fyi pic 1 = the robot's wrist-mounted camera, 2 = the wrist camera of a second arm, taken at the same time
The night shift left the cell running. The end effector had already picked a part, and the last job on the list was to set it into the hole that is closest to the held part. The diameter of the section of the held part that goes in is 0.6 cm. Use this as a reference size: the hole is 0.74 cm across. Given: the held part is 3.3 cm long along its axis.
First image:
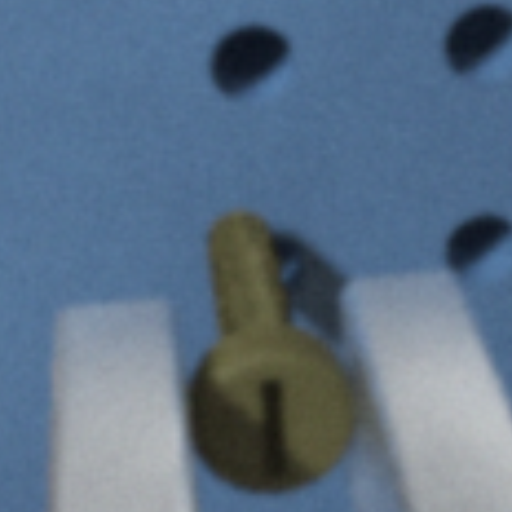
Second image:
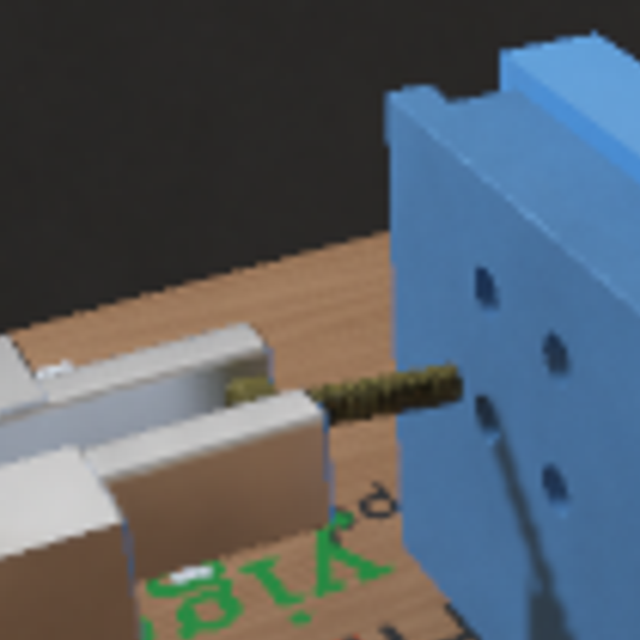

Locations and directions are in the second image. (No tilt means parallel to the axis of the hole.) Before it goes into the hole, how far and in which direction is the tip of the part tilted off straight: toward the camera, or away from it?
3° away from the camera

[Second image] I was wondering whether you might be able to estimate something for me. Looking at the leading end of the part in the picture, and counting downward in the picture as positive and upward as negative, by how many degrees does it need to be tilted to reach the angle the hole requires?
-5°

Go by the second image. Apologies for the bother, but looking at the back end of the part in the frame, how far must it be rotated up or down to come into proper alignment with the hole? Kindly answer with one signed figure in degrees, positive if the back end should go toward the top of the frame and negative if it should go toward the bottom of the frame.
-5°

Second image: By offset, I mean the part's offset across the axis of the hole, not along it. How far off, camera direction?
1.3 mm too close to the camera.

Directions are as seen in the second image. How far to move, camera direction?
1.3 mm away from the camera.

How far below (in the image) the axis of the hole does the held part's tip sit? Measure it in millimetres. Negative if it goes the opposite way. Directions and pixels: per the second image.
-6.1

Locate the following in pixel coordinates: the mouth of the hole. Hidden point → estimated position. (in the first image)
(265, 271)

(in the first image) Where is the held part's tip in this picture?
(239, 239)

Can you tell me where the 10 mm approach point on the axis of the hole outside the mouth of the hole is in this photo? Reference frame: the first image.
(277, 328)

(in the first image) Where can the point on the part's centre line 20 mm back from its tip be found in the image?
(258, 343)

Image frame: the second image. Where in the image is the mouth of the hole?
(487, 418)

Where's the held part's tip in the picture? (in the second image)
(454, 383)

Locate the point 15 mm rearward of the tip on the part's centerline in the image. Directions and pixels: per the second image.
(357, 400)

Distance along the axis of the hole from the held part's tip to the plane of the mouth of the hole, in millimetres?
3.9 mm

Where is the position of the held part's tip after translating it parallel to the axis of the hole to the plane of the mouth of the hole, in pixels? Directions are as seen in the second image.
(478, 376)

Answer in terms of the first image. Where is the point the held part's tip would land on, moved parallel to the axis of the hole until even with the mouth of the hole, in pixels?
(235, 219)

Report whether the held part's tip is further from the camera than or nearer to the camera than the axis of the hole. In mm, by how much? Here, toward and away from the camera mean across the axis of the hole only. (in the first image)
6.0 mm nearer
